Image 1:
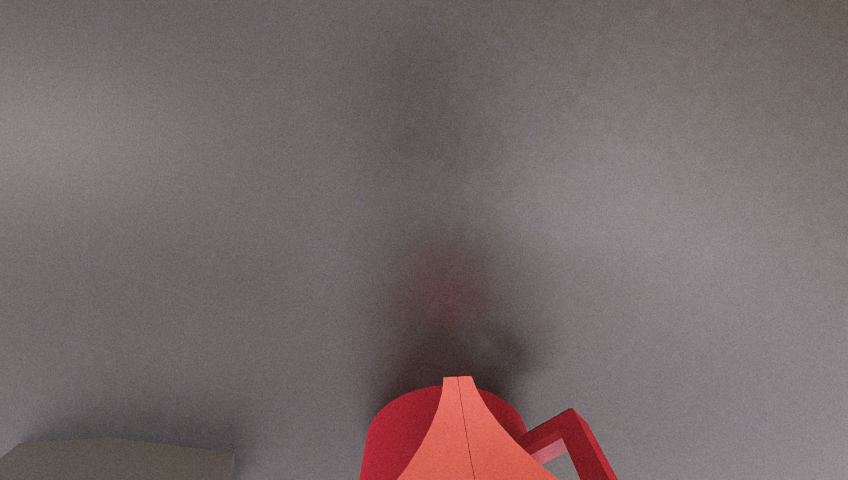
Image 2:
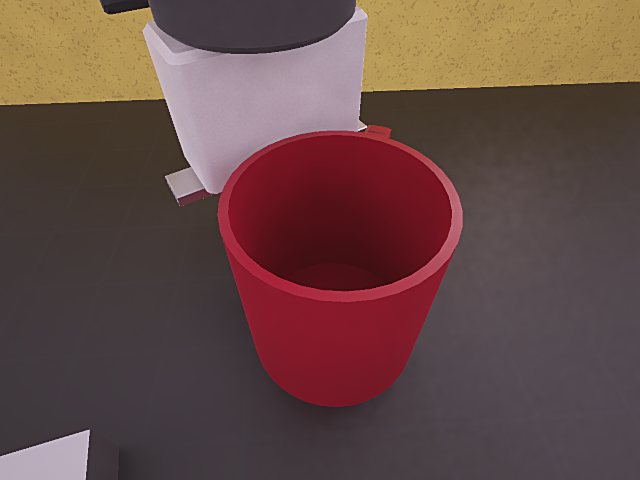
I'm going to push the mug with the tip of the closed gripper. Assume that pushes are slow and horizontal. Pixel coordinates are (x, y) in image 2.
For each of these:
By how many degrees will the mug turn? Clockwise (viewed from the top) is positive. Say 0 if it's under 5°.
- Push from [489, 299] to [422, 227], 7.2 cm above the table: -15
